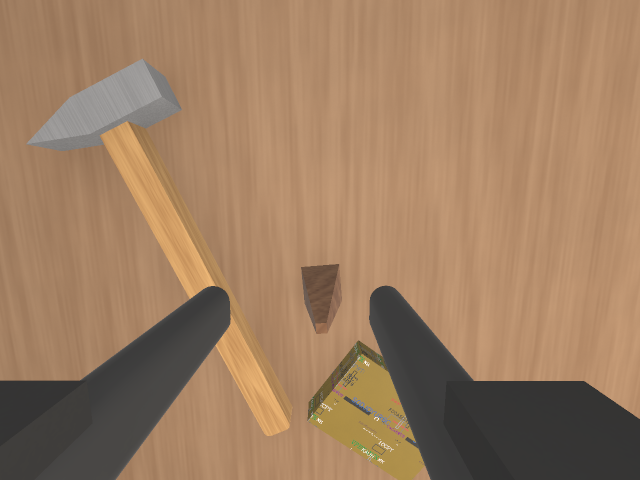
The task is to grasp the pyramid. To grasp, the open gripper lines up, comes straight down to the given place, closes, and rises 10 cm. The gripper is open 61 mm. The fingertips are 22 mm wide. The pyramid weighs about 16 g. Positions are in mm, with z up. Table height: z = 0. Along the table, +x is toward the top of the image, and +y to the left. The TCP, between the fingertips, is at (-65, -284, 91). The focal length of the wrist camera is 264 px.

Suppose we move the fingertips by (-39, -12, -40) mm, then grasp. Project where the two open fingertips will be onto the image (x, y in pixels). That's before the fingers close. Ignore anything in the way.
(275, 343) and (375, 343)

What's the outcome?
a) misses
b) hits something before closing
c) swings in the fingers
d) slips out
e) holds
a
